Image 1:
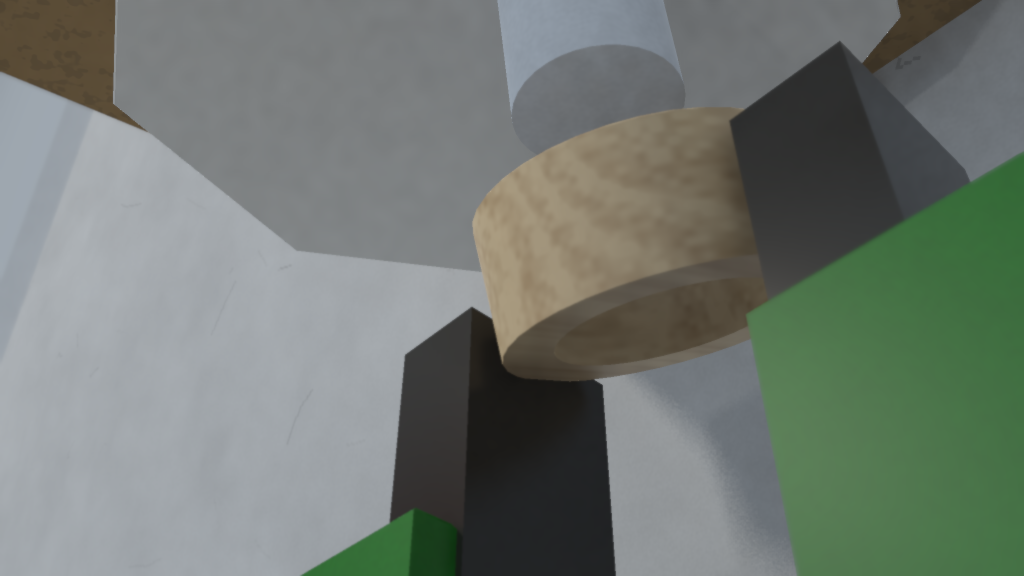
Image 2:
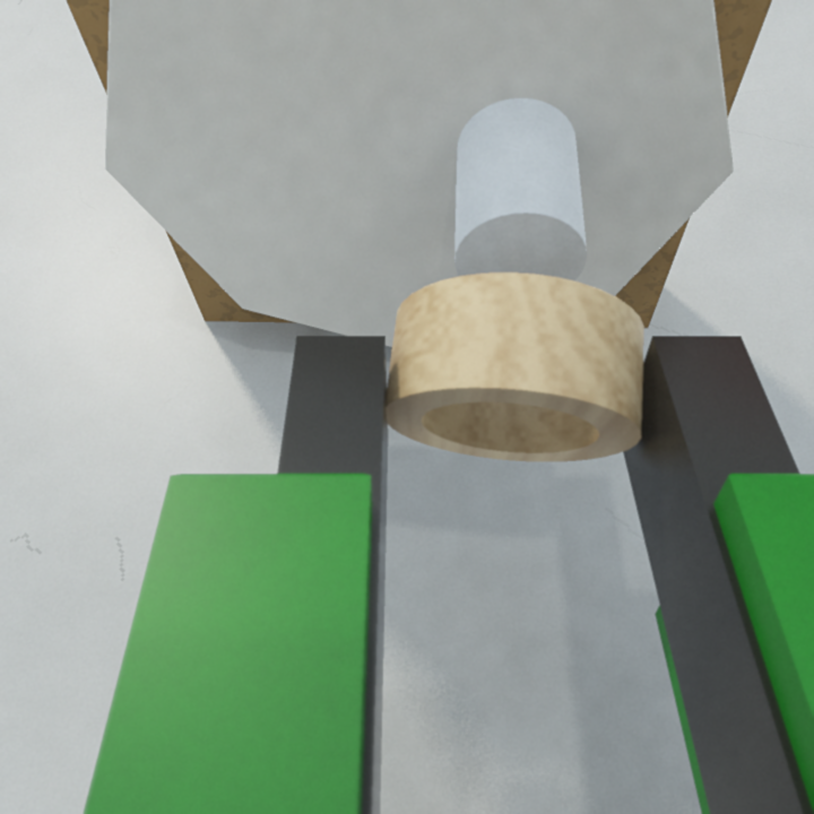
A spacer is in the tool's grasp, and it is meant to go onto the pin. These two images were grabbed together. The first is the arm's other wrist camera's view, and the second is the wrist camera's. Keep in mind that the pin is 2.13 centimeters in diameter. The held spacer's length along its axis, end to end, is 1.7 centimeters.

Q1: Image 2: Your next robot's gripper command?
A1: Tilt the spacer's tail end 6° right and 14° closer to the camera, pivoting on its leading end. Shift the spacer 0.40 cm closer to the camera. Then guide it straight on.
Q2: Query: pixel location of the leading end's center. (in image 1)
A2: [632, 193]
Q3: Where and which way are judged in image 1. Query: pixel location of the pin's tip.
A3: [598, 109]
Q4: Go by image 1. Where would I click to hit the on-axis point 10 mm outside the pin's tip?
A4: [610, 173]
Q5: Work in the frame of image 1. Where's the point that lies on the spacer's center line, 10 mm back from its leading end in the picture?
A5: [654, 270]
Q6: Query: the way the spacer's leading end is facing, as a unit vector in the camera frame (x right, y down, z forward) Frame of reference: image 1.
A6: [-0.22, -0.92, 0.32]
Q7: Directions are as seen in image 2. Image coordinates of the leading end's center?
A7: [517, 329]
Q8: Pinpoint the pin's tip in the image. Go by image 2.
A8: [520, 261]
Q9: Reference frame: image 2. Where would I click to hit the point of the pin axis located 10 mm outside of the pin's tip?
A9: [521, 309]
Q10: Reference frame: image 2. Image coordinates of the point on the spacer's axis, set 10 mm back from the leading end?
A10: [512, 388]
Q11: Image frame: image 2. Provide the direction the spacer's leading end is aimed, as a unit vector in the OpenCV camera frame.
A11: [0.12, -0.95, 0.29]
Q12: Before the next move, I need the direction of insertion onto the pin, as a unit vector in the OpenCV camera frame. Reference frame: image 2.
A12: [0.05, -0.85, 0.52]
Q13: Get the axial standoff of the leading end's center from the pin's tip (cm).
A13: 1.09
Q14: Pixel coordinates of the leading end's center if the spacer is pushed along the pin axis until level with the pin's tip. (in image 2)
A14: [515, 277]
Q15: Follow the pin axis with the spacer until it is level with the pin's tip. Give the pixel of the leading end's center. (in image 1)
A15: [618, 124]
